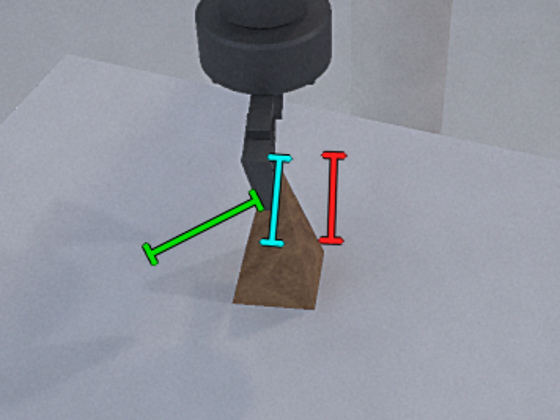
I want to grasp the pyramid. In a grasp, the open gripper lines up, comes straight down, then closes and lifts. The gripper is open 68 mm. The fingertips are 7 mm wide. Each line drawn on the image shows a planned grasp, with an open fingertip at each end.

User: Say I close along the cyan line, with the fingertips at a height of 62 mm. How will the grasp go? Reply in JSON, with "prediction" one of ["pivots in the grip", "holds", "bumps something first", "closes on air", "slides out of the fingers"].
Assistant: {"prediction": "holds"}
